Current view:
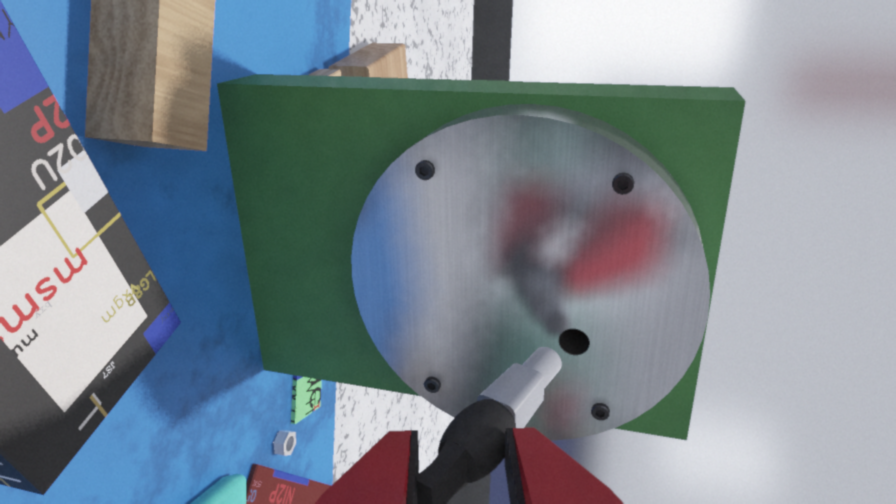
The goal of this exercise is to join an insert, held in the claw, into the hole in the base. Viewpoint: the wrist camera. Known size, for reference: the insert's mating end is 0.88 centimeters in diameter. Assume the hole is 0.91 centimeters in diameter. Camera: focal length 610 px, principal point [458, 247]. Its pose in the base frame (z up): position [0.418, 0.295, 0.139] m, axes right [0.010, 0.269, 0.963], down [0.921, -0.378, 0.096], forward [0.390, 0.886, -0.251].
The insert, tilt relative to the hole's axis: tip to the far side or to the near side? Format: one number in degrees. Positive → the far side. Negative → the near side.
-6

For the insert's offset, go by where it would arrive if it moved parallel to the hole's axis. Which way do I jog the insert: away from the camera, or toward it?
toward

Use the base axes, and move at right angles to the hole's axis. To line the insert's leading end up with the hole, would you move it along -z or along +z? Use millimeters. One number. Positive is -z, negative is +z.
-6.4

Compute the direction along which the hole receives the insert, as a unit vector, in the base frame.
[-0.01, 1.00, 0.00]

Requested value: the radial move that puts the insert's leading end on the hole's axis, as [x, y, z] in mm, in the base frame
[-0.6, 0.0, 6.4]

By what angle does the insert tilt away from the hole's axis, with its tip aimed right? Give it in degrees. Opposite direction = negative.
+18

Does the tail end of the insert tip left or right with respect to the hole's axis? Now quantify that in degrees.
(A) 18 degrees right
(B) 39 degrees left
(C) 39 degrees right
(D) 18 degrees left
D

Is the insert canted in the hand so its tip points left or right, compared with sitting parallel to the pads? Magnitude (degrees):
36 degrees right

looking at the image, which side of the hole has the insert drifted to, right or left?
left

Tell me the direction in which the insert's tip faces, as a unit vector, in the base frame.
[-0.07, 0.94, 0.33]

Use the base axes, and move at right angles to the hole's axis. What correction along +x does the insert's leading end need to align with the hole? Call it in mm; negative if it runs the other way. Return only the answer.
-0.6
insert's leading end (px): [548, 359]
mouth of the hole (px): [574, 342]
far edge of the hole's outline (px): [571, 354]
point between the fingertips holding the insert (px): [461, 446]
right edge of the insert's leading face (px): [561, 365]
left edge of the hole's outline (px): [559, 338]
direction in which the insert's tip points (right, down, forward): [0.57, -0.39, 0.73]
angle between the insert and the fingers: 37 degrees
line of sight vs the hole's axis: 32 degrees
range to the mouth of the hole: 19.1 cm
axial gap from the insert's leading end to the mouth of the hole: 10.4 mm
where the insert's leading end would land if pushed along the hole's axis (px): [552, 340]
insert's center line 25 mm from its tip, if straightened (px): [534, 412]
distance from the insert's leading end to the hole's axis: 6.4 mm
